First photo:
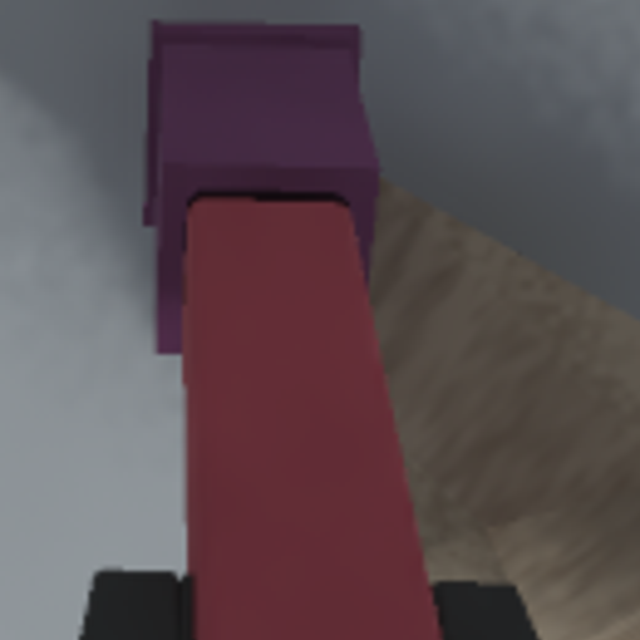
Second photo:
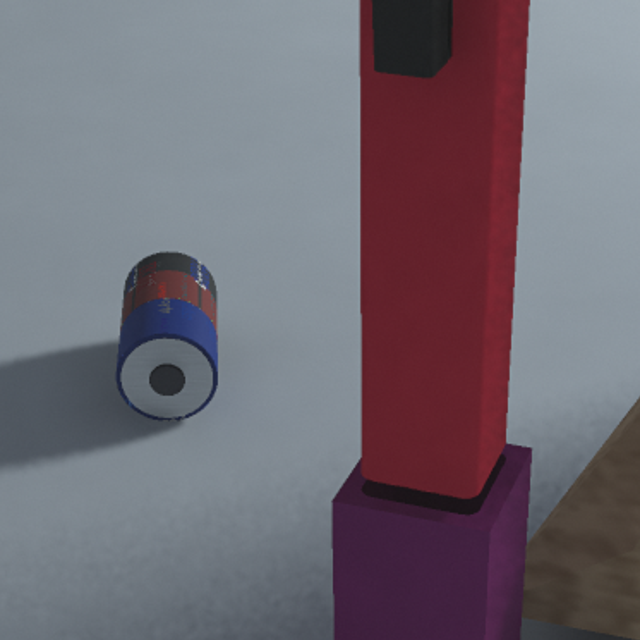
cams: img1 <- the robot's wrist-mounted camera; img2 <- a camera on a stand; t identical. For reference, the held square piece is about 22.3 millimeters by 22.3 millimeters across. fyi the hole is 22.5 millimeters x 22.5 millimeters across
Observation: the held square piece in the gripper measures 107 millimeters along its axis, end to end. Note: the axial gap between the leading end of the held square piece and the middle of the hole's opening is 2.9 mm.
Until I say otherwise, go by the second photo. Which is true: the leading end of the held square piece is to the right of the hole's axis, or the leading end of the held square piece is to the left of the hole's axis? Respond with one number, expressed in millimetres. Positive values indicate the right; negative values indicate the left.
-0.1

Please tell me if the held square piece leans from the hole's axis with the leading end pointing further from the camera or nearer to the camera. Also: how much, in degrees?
0°

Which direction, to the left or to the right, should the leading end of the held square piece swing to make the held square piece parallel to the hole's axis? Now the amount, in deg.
0°

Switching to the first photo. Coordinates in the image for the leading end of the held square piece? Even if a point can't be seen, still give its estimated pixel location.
(265, 273)

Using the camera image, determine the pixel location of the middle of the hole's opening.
(264, 264)

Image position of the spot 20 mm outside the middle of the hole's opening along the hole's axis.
(271, 330)

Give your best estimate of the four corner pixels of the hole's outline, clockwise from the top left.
(187, 188), (351, 192), (337, 337), (180, 333)

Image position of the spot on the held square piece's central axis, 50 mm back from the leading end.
(285, 462)

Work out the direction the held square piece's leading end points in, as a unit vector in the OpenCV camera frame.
[0.05, -0.50, 0.86]

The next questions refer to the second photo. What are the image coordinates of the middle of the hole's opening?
(435, 473)

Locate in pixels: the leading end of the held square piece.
(434, 460)

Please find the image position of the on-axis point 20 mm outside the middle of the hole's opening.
(437, 379)

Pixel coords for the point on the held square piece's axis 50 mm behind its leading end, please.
(441, 208)

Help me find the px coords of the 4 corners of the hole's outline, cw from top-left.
(397, 433), (509, 454), (476, 517), (357, 494)

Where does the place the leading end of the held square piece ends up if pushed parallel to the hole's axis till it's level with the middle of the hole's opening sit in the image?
(434, 473)

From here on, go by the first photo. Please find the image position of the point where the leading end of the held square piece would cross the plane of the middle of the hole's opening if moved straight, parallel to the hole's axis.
(264, 263)

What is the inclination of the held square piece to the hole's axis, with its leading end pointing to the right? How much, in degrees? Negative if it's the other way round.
0

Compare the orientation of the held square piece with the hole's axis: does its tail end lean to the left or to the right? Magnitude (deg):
0°
